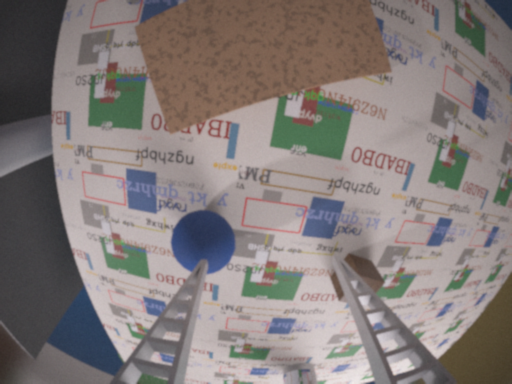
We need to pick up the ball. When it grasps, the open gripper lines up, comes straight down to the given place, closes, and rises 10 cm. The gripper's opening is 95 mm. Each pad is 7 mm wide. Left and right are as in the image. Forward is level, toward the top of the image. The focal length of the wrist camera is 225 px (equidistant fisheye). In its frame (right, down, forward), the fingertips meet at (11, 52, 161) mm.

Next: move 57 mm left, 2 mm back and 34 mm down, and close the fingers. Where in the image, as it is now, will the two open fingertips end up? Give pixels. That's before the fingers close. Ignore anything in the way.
(155, 237) and (257, 238)

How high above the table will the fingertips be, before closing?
36 mm

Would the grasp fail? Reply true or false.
false

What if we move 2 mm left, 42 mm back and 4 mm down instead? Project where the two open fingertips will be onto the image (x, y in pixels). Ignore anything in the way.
(211, 295) and (319, 292)

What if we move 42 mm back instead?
(213, 299) and (323, 295)

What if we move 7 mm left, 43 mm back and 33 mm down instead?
(211, 274) and (308, 272)

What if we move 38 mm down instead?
(215, 236) and (320, 233)

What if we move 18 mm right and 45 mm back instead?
(234, 302) and (341, 295)

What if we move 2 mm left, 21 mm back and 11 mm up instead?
(206, 292) and (328, 288)

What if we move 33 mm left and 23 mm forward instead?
(161, 236) and (293, 235)

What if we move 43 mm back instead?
(214, 300) and (322, 296)
